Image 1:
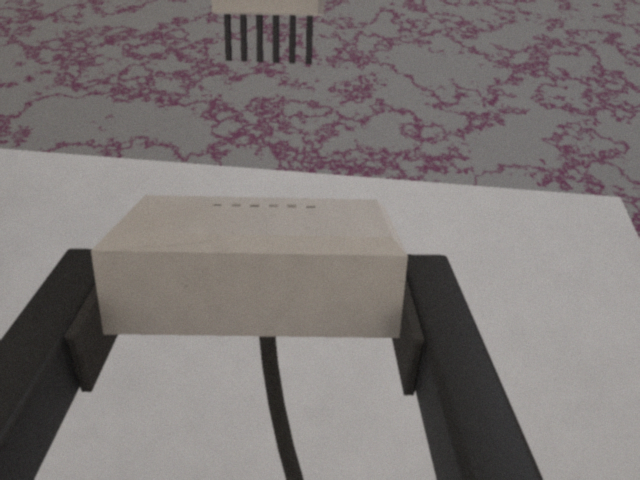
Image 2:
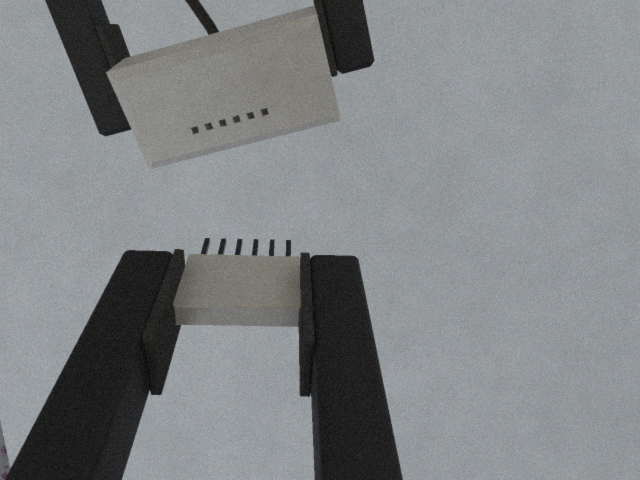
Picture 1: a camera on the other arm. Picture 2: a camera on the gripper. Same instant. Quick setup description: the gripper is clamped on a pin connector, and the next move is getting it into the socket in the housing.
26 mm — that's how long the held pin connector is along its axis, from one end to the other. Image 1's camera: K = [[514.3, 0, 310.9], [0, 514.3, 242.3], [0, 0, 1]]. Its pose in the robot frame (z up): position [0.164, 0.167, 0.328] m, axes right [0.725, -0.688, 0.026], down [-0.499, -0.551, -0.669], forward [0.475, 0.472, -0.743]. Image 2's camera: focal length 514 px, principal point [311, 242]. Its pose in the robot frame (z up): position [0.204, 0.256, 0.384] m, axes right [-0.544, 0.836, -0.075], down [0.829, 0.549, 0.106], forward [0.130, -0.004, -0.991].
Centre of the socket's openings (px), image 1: [263, 205]
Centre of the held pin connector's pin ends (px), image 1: [268, 62]
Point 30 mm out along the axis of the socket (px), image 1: [261, 33]
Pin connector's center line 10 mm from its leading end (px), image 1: [267, 9]
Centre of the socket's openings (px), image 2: [229, 121]
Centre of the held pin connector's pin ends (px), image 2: [248, 241]
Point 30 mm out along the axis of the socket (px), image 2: [213, 171]
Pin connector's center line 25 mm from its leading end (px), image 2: [237, 314]
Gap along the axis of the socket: 24.5 mm
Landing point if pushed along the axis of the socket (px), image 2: [255, 192]
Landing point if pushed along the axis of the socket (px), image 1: [268, 178]

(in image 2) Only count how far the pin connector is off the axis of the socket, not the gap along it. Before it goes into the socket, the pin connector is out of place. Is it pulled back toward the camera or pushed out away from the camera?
Pushed out

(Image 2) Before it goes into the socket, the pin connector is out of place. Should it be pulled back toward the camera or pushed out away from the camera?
Pulled back

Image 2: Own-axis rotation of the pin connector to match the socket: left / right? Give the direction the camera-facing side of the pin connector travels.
Left

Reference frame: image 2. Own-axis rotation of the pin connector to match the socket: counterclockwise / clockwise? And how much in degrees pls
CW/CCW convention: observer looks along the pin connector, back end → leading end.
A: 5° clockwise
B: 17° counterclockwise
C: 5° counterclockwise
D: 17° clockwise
B
